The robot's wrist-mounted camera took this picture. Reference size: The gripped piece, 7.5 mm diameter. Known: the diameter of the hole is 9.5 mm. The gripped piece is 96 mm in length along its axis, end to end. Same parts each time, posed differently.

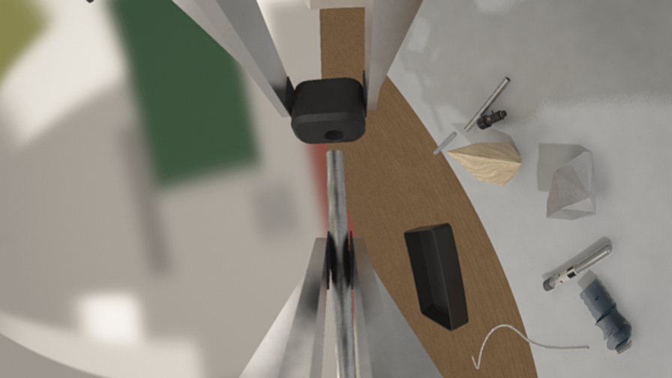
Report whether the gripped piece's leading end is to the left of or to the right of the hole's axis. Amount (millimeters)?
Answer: 0.2 mm left

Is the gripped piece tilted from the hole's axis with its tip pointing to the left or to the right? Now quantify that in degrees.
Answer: 2.5° left

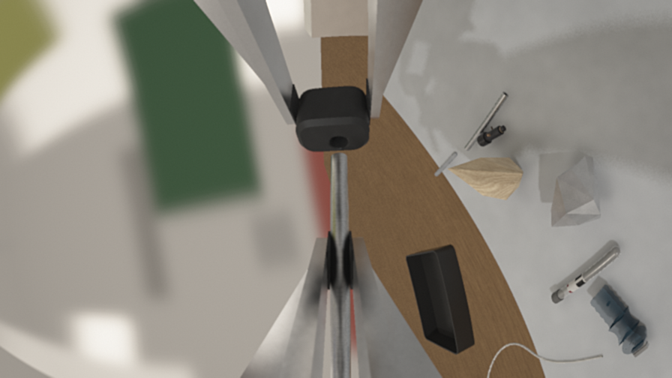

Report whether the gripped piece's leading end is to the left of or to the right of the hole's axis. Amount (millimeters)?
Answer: 0.0 mm

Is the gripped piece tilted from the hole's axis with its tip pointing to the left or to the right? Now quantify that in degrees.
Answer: 0.0°

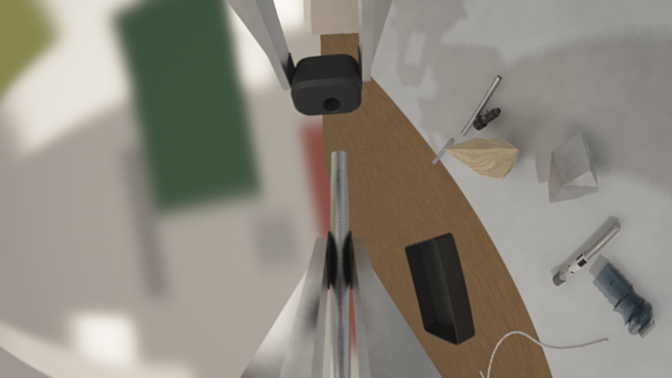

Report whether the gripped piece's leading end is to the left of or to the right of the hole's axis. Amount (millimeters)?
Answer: 3.2 mm right

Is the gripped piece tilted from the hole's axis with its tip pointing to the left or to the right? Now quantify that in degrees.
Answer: 0.0°
